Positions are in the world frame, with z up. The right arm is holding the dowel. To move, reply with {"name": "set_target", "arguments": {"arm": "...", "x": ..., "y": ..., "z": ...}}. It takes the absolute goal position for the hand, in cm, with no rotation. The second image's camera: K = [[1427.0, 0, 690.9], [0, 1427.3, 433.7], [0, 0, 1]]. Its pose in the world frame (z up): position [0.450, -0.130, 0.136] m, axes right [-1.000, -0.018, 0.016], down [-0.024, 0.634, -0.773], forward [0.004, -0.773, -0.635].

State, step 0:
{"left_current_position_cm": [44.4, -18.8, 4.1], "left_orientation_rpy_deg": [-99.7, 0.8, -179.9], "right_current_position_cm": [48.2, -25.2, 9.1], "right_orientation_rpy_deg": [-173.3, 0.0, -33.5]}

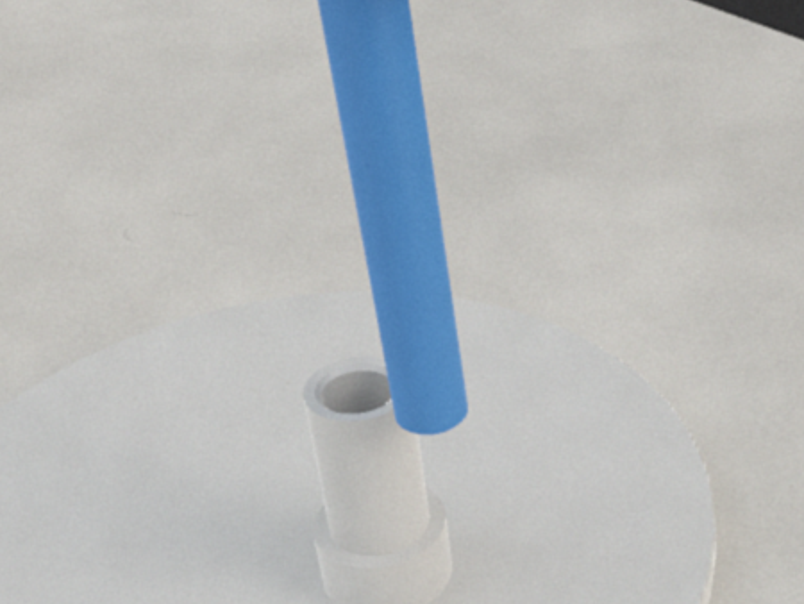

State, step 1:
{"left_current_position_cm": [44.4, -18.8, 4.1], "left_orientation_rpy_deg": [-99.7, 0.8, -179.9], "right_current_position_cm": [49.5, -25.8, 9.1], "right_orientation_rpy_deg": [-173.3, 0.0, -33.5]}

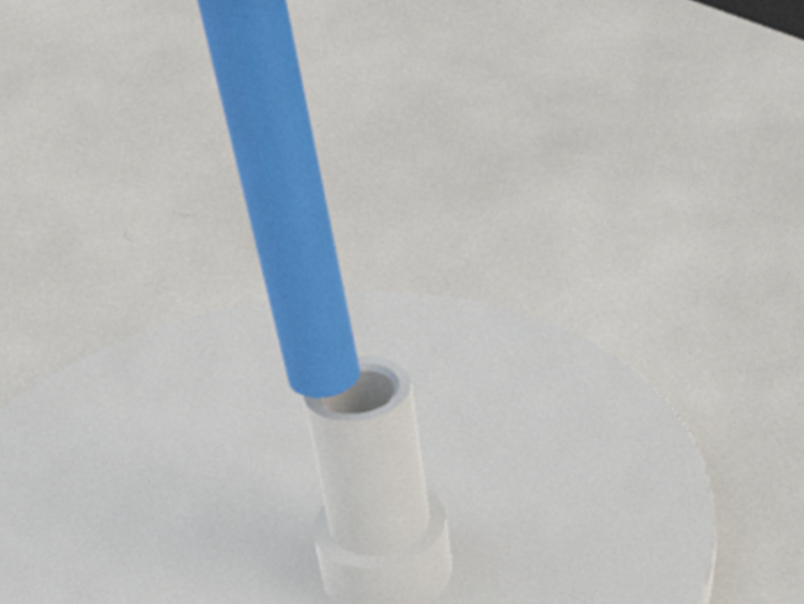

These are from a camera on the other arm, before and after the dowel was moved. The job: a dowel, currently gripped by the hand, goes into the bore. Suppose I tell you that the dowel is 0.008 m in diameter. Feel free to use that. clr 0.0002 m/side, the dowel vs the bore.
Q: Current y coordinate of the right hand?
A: -25.8 cm
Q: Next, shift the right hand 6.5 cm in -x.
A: {"name": "set_target", "arguments": {"arm": "right", "x": 43.0, "y": -25.8, "z": 9.1}}
